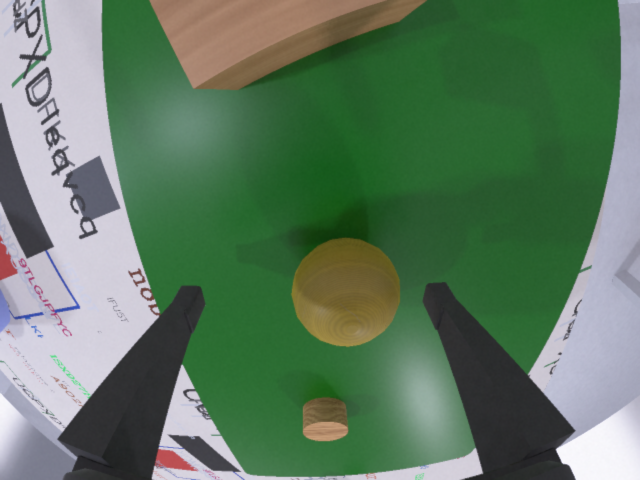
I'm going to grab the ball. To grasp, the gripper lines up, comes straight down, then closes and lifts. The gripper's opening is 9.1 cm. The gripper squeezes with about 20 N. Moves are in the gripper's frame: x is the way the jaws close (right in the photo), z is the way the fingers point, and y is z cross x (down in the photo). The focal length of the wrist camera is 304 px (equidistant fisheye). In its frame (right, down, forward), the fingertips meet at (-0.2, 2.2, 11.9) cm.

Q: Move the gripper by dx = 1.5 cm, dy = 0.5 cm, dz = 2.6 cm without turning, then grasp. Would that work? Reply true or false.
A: true

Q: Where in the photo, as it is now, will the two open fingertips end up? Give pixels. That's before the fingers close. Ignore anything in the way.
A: (249, 272) and (433, 268)

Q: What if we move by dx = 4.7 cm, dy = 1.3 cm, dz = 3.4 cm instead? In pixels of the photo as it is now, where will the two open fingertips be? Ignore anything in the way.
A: (317, 276) and (477, 271)

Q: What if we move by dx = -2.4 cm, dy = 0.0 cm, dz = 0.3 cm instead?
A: (157, 289) and (366, 290)

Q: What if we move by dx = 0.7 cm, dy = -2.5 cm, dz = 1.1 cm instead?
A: (217, 228) and (441, 226)

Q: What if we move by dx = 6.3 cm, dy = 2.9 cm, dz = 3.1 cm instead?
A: (345, 303) and (492, 294)
